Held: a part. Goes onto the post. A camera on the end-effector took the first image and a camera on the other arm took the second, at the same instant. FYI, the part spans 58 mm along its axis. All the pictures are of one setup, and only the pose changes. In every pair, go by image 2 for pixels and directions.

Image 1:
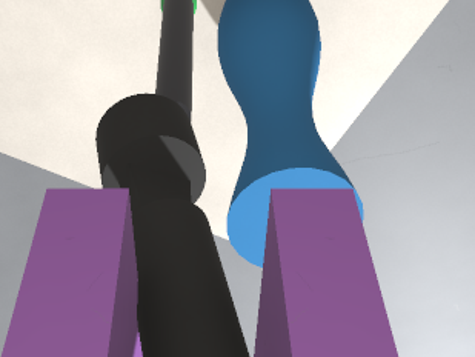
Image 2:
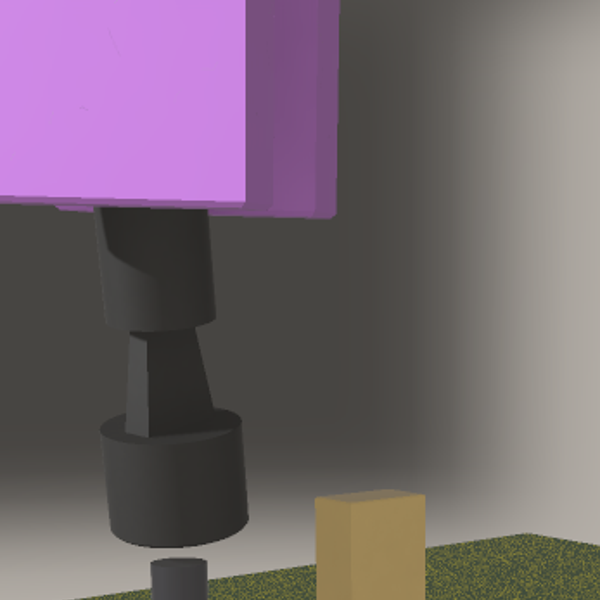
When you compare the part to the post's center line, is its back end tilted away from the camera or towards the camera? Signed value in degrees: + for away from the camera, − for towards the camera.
-10
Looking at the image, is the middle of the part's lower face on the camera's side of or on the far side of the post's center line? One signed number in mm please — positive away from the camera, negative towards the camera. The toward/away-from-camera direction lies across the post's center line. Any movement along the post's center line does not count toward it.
+3.7
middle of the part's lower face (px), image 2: [180, 525]
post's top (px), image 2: [178, 562]
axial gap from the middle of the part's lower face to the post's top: 2.8 mm

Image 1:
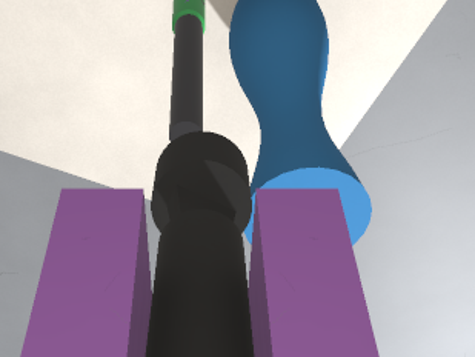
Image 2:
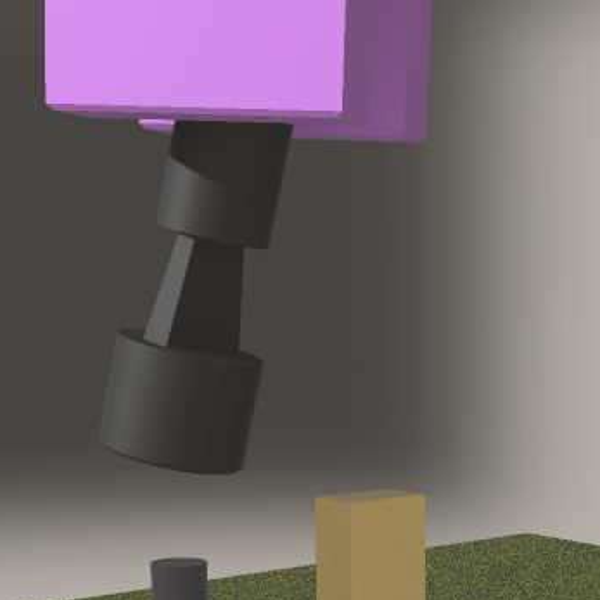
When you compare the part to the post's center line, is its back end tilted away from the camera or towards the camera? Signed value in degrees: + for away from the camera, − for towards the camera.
-5
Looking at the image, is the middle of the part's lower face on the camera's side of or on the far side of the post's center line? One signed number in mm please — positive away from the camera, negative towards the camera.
-2.4
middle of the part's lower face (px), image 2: [170, 455]
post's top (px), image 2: [178, 562]
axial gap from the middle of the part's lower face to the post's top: 9.9 mm

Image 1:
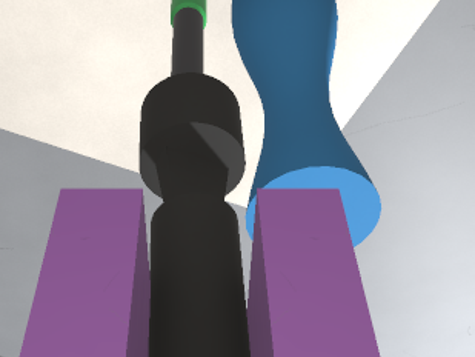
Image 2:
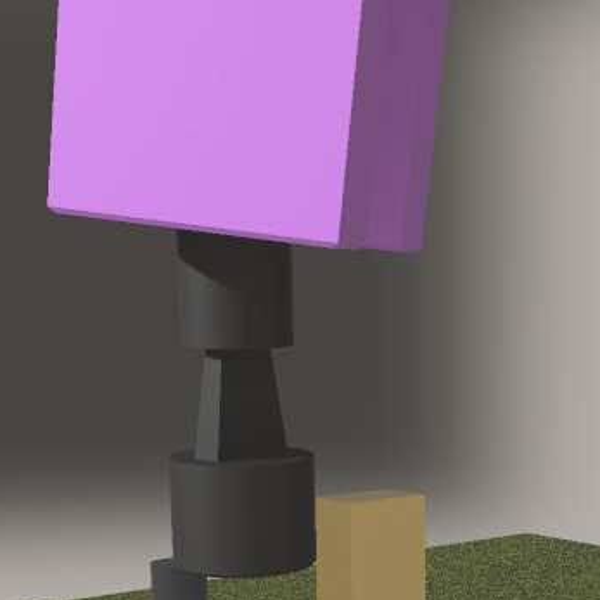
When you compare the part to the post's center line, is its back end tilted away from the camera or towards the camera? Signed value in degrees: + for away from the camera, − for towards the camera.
-2
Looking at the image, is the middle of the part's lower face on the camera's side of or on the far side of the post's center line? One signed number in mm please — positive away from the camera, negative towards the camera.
-3.3
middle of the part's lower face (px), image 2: [245, 563]
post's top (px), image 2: [178, 562]
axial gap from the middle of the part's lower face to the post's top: 0.3 mm

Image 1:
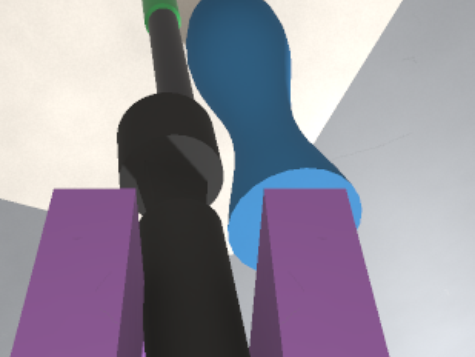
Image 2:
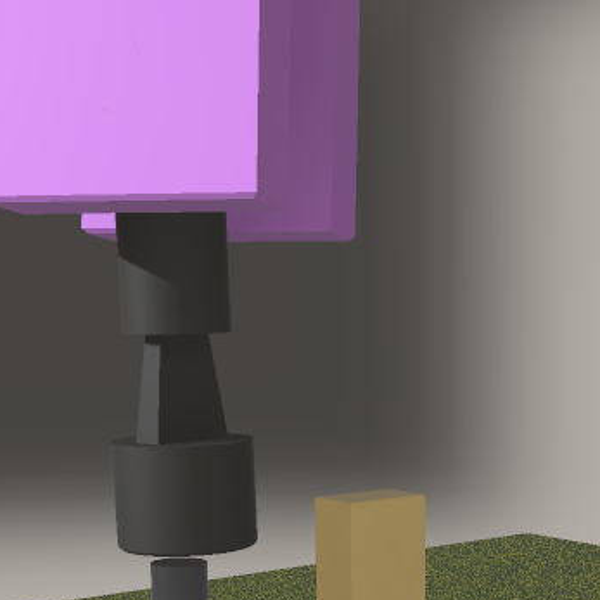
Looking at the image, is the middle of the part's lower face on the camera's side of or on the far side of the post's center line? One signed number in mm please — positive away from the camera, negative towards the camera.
+2.0
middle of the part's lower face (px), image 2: [188, 545]
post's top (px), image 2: [178, 562]
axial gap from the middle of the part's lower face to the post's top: 1.2 mm

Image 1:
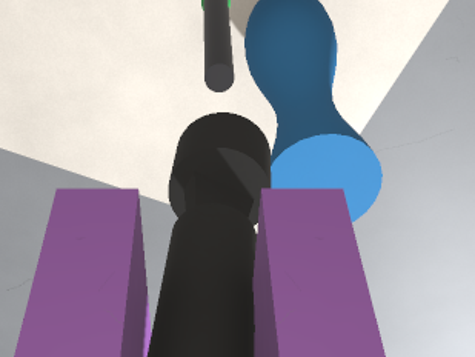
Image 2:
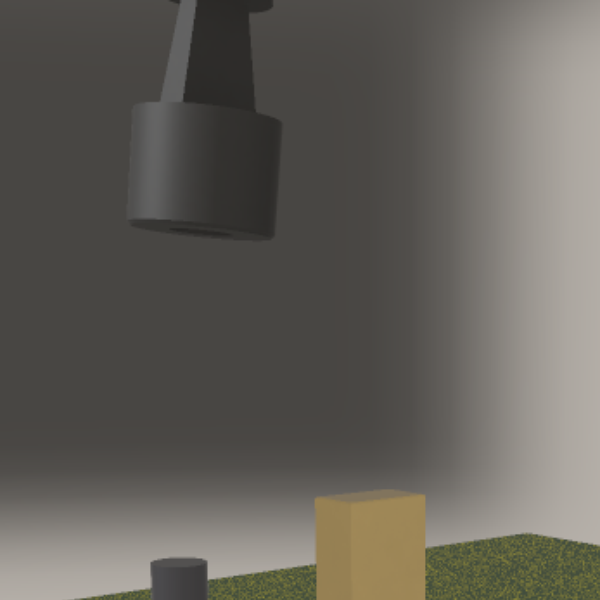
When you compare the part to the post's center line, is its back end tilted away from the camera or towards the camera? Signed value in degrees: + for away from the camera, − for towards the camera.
+3
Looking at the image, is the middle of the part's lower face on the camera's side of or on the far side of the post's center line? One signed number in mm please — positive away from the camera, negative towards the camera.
-1.2
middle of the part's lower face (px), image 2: [201, 232]
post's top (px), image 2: [178, 562]
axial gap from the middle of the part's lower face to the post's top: 28.7 mm

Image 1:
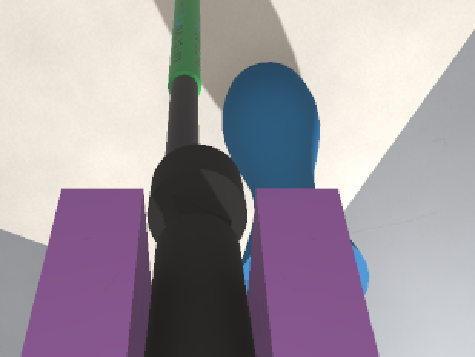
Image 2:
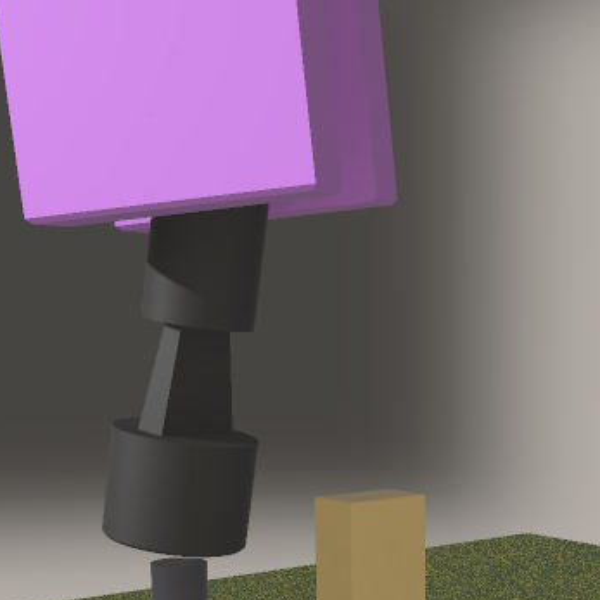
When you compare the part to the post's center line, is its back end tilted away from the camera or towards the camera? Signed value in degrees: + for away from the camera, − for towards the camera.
-4
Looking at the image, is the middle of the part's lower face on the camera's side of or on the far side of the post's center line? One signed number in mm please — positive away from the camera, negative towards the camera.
-2.3
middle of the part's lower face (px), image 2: [174, 539]
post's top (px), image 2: [178, 562]
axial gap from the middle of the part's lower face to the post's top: 2.5 mm
